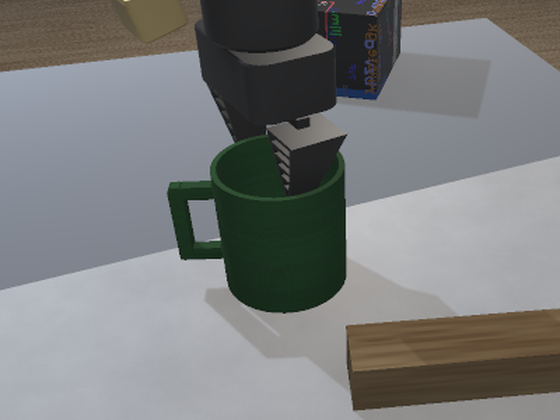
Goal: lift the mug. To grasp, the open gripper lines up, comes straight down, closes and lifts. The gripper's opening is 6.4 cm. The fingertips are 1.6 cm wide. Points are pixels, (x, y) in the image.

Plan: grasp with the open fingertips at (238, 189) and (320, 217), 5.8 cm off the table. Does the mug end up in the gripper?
No
